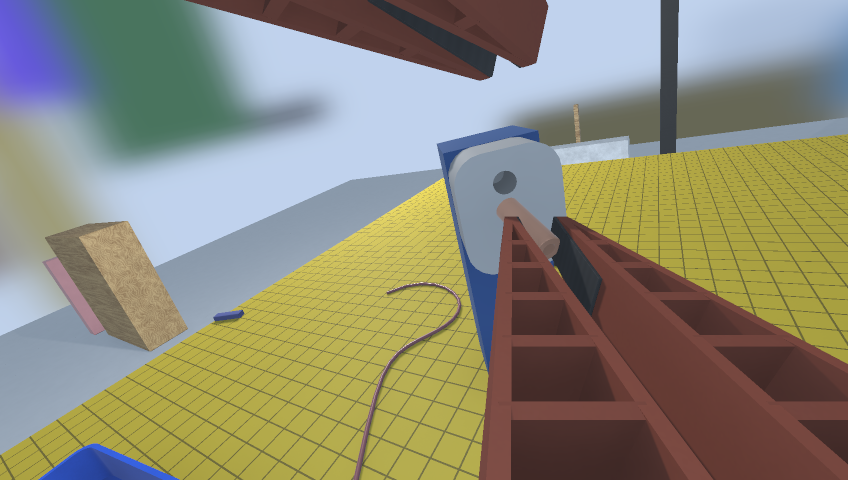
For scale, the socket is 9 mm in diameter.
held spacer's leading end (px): (507, 208)
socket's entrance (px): (504, 182)
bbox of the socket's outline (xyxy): [493, 170, 516, 194]
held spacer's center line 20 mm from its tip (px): (540, 241)
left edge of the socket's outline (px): (493, 182)
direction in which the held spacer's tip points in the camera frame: [-0.34, -0.57, 0.74]
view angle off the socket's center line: 18°
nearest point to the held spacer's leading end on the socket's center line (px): (513, 189)
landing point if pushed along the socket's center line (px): (499, 200)
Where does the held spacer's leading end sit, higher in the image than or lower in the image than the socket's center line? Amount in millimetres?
lower, 6.8 mm
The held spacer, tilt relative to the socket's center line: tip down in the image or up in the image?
up
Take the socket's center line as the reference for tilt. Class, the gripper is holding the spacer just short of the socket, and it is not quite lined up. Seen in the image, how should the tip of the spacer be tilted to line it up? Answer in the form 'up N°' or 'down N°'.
down 16°
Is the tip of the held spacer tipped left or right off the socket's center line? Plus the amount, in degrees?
left, 18°
